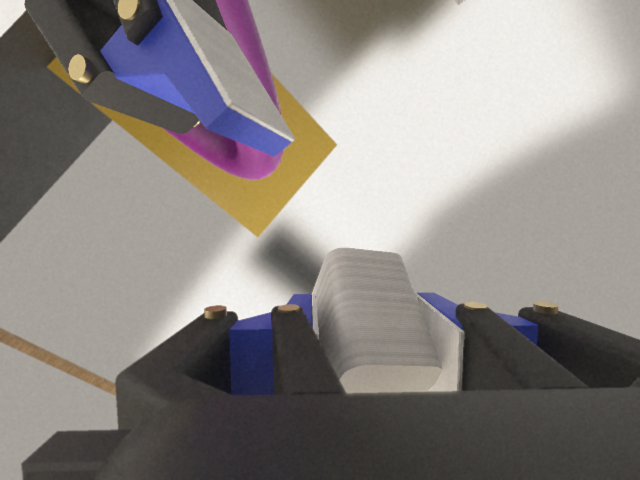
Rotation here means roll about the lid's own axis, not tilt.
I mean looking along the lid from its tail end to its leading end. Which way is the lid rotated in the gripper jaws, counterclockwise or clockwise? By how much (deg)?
clockwise, 13 degrees
